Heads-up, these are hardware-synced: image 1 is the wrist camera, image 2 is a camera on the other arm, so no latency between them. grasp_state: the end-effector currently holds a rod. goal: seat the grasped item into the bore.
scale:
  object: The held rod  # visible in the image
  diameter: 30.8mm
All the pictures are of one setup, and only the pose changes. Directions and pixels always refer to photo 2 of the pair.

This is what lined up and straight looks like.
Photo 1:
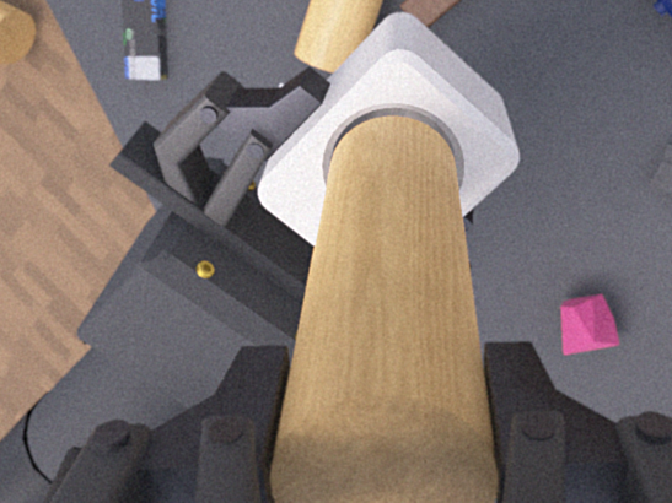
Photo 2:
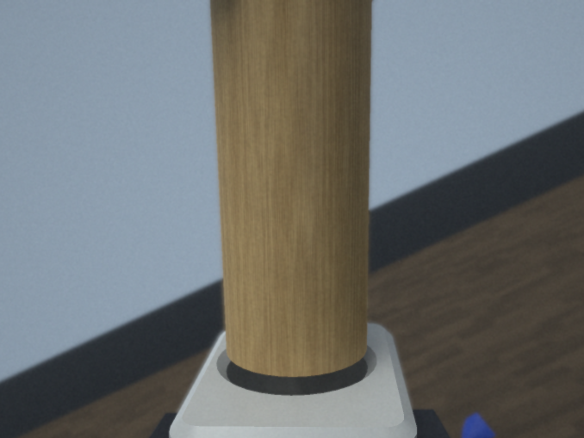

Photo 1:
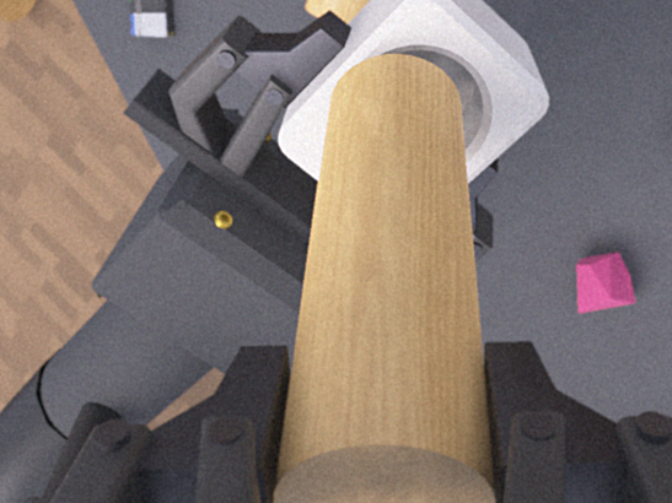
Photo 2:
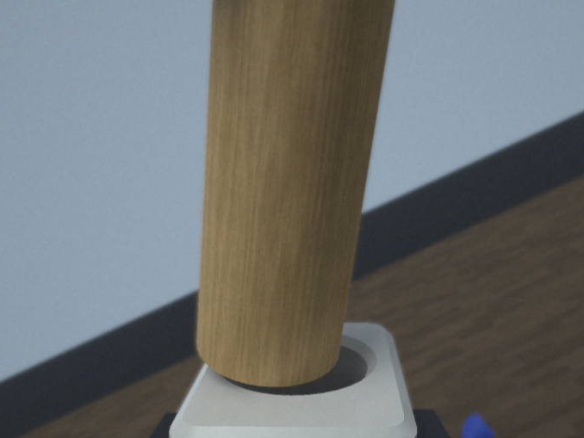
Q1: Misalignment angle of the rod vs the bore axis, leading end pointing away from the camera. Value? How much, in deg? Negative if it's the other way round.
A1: 10
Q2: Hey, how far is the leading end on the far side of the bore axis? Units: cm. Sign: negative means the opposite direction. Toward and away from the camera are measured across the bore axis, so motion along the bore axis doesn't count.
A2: -0.11
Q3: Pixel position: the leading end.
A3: (269, 344)
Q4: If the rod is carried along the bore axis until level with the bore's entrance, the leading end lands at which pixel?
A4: (269, 361)
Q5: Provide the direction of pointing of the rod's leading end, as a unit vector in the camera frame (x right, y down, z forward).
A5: [-0.13, 0.92, 0.38]

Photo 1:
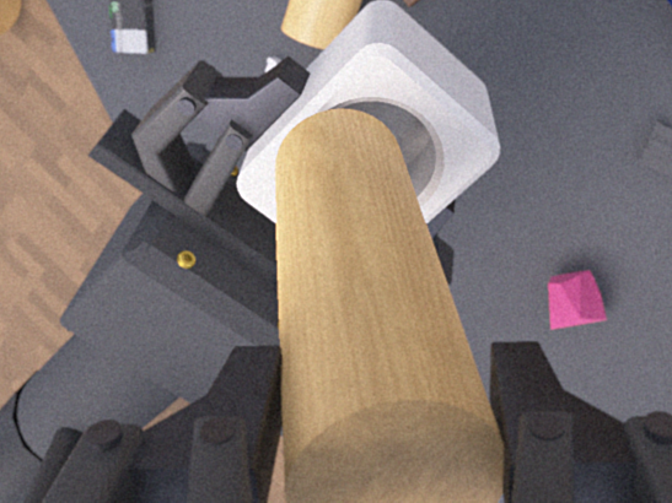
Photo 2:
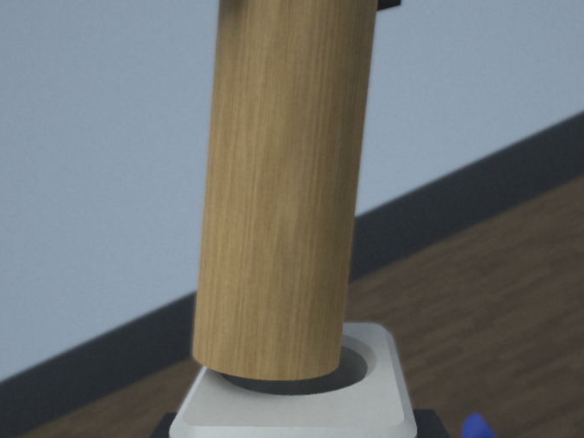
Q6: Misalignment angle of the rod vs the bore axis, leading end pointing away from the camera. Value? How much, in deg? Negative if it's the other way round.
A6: -6
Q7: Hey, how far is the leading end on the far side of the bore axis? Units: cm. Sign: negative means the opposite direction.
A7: -0.47
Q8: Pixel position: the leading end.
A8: (266, 355)
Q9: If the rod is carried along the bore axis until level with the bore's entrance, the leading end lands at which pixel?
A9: (267, 368)
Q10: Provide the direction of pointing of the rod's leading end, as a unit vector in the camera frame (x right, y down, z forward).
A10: [-0.10, 0.99, 0.12]
